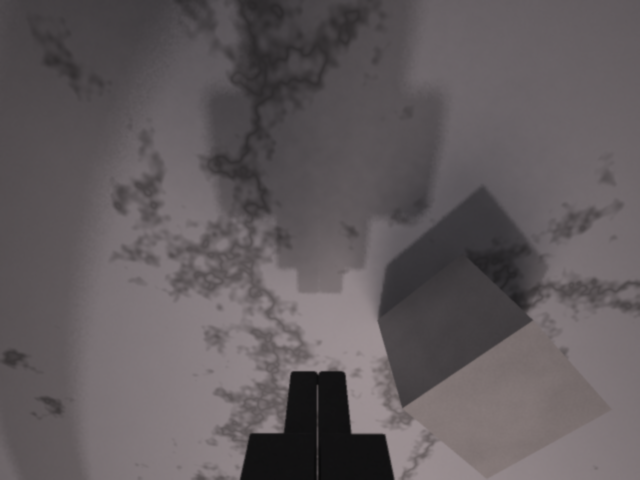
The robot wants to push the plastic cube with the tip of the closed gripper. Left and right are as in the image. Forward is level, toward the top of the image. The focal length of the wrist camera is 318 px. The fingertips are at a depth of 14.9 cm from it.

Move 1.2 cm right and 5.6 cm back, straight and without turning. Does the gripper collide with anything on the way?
No.

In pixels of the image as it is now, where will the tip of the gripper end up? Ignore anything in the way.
[340, 466]

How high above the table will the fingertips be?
4.9 cm

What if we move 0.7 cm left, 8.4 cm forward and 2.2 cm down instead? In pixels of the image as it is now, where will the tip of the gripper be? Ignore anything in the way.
[301, 197]

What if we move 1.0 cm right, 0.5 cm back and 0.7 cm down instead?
[339, 381]
